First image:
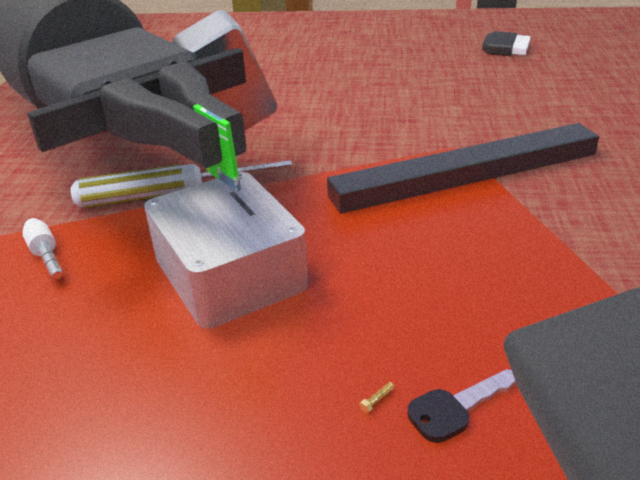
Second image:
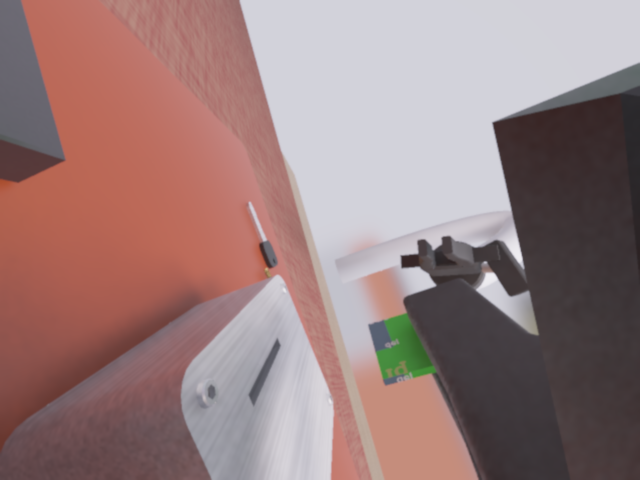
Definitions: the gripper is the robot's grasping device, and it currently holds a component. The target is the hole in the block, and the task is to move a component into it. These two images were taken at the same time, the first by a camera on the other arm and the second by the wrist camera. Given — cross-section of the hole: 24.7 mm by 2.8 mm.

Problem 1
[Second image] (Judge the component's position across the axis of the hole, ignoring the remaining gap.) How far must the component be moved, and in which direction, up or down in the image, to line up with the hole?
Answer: 4.7 mm up
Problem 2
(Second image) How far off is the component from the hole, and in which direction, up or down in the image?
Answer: 4.7 mm down
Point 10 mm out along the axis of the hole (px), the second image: [305, 353]
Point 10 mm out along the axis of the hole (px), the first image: [239, 185]
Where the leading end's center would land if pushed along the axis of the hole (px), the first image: [230, 226]
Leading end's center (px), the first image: [223, 180]
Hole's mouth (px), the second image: [267, 365]
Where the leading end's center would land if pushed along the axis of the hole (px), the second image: [297, 376]
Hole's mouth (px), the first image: [241, 203]
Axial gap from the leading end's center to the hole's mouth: 24.4 mm
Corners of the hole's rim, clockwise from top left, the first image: [228, 192], [234, 191], [255, 214], [250, 216]
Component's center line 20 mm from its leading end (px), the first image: [215, 139]
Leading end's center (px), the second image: [375, 350]
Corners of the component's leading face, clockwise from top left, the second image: [367, 324], [369, 329], [384, 386], [382, 379]
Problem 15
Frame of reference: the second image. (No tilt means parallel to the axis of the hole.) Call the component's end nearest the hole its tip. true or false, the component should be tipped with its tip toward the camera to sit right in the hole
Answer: false
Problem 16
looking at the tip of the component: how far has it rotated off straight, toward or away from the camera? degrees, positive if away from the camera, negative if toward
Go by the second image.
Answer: -2°
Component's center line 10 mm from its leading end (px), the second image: [408, 341]
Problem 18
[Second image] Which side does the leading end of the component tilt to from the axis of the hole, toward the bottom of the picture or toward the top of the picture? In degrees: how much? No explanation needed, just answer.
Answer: 2° up
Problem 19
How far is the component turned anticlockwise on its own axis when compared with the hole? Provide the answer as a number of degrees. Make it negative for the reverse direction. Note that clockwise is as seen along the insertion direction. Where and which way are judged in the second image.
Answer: 10
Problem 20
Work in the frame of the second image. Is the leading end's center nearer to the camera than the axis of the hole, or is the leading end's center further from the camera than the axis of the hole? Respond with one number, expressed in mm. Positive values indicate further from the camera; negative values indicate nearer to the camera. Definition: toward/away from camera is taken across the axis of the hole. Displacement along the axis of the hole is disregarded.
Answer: 19.1
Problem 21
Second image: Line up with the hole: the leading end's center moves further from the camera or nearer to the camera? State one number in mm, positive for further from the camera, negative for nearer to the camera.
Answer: -19.1
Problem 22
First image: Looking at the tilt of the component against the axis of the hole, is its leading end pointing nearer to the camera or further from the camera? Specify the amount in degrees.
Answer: 2° further
